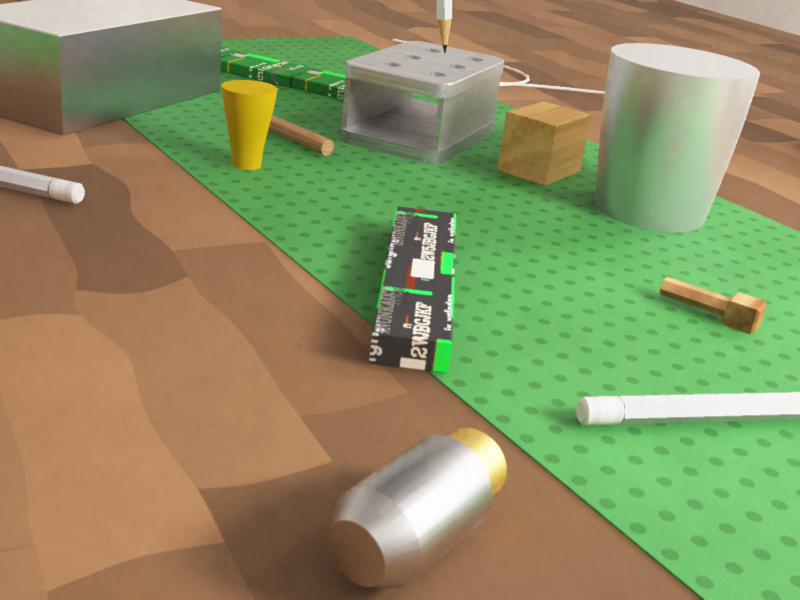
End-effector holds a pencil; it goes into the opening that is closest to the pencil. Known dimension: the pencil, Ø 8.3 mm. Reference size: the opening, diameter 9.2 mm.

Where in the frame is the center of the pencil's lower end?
(444, 52)

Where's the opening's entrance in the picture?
(437, 74)

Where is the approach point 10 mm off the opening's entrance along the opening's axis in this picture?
(439, 54)

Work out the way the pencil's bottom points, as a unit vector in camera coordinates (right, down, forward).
[0.04, 0.87, 0.49]

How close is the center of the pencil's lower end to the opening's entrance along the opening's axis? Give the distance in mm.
12 mm

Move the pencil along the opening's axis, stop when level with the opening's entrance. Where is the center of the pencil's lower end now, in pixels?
(442, 76)

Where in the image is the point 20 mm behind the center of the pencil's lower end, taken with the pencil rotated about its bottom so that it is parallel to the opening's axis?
(450, 11)

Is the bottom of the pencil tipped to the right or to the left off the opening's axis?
right

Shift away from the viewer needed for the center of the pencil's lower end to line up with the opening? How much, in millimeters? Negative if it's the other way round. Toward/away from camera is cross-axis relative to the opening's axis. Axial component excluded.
3

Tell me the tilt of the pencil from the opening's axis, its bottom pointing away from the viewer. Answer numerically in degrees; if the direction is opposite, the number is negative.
4
